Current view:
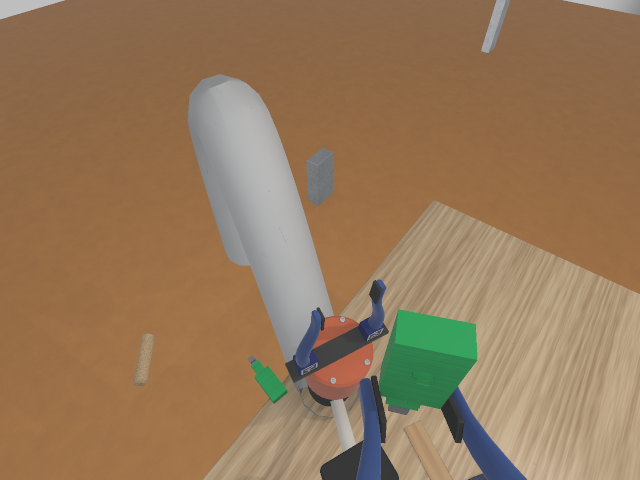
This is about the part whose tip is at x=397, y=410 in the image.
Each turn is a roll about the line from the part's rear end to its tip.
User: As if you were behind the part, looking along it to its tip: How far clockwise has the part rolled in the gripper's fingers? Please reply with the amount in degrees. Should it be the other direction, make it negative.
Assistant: 13
